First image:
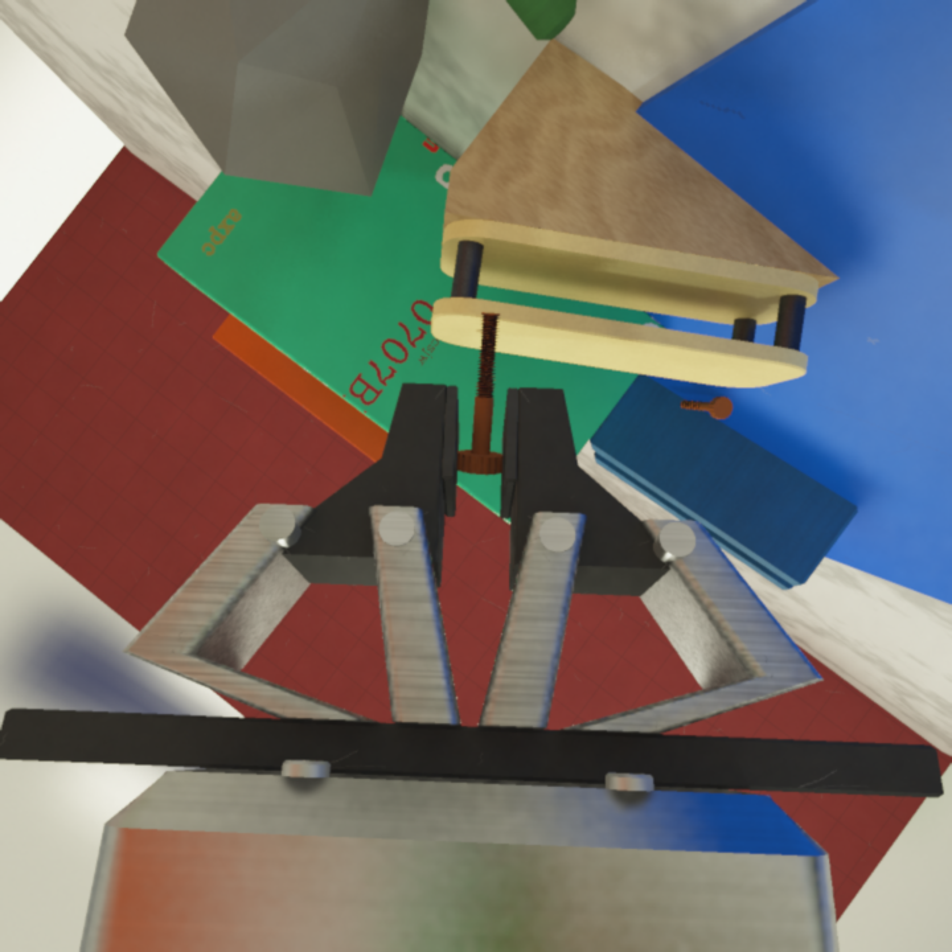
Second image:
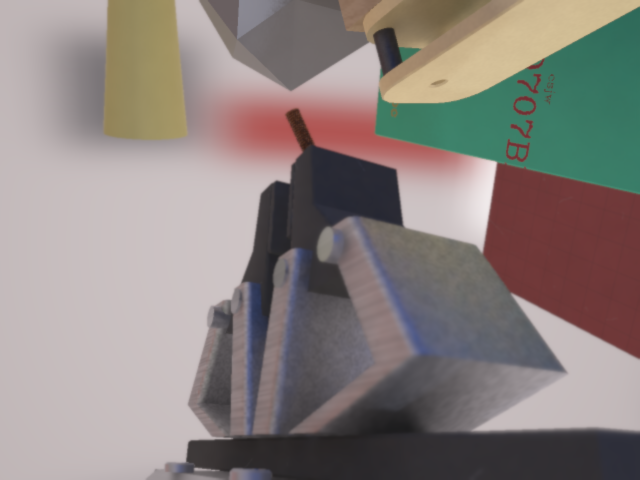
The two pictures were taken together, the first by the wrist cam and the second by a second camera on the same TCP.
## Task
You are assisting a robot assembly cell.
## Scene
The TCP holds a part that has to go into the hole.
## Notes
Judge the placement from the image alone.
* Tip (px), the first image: [490, 313]
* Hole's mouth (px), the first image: [486, 332]
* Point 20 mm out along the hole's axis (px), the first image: [472, 430]
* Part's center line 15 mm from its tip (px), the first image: [483, 414]
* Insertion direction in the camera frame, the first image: [0.14, -0.99, 0.00]
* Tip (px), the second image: [291, 111]
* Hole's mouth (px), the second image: [438, 83]
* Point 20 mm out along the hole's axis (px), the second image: [461, 169]
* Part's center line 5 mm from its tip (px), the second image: [302, 135]
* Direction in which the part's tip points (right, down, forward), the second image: [-0.42, -0.91, 0.05]
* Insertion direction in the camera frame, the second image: [-0.23, -0.97, 0.09]
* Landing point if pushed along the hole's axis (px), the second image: [285, 84]
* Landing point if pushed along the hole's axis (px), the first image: [495, 277]

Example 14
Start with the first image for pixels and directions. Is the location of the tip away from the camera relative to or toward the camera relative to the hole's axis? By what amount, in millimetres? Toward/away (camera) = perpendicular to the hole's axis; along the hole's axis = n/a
Toward, 40 mm

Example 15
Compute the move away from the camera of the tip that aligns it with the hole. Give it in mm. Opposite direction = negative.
40

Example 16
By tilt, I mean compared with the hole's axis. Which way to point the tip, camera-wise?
Away from the camera.

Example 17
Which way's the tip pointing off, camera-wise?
Toward the camera.
